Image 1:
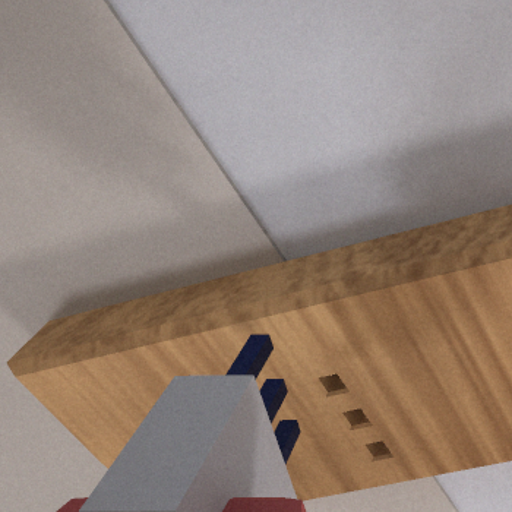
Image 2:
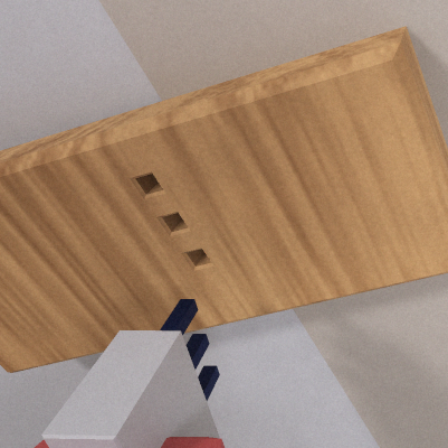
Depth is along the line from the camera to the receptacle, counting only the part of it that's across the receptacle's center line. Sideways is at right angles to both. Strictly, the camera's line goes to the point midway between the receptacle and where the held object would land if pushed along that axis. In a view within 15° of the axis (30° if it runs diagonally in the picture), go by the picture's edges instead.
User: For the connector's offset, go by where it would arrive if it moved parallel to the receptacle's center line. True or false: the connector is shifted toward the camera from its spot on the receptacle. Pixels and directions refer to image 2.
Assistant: False

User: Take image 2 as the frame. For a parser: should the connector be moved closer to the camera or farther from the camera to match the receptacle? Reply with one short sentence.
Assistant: It should be moved closer to the camera.

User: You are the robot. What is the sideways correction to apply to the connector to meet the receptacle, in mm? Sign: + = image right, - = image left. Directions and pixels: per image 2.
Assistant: -14 mm

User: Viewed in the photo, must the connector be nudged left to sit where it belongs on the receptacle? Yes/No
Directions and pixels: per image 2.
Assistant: Yes

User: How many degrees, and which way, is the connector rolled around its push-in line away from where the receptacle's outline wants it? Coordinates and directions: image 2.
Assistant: 16° clockwise.

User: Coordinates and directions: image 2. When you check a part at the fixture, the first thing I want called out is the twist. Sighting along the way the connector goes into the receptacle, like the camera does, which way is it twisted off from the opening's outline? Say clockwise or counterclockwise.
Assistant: clockwise
